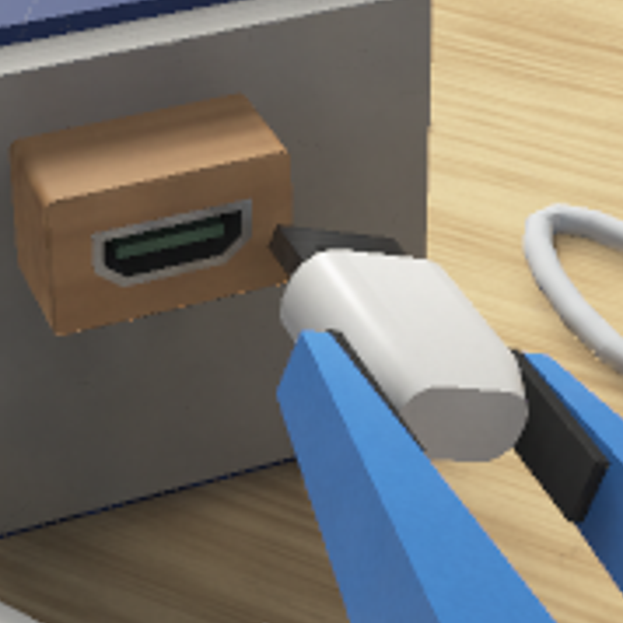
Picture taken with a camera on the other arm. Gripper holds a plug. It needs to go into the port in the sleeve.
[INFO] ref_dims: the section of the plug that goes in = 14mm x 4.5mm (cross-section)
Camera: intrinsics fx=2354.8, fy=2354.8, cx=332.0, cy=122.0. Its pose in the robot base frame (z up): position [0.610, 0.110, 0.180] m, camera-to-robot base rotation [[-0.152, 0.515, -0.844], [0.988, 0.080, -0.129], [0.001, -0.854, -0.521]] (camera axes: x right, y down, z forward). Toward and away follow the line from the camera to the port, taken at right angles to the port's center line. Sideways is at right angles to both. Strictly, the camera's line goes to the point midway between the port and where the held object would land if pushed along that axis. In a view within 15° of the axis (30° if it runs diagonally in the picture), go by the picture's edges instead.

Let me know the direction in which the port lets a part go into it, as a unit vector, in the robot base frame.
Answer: [-0.85, -0.52, 0.00]

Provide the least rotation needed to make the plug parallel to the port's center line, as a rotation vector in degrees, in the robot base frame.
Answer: [0, 0, -1]

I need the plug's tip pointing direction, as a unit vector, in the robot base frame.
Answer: [-0.85, -0.53, 0.00]

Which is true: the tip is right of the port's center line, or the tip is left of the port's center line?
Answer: Right

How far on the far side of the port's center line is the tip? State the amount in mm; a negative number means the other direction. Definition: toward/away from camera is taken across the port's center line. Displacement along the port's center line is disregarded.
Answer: 11.5

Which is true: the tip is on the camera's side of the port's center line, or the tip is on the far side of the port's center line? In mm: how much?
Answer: 11.5 mm to the far side

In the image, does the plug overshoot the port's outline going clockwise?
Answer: Yes.

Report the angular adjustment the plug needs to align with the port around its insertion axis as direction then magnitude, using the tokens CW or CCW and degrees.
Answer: CCW 22
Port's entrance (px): [173, 245]
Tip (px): [327, 248]
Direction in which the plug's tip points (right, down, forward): [-0.39, -0.48, 0.79]
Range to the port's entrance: 23.4 cm
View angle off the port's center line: 38°

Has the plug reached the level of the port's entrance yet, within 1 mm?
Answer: Yes
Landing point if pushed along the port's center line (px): [327, 247]
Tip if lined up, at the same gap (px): [174, 246]
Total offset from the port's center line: 17.1 mm
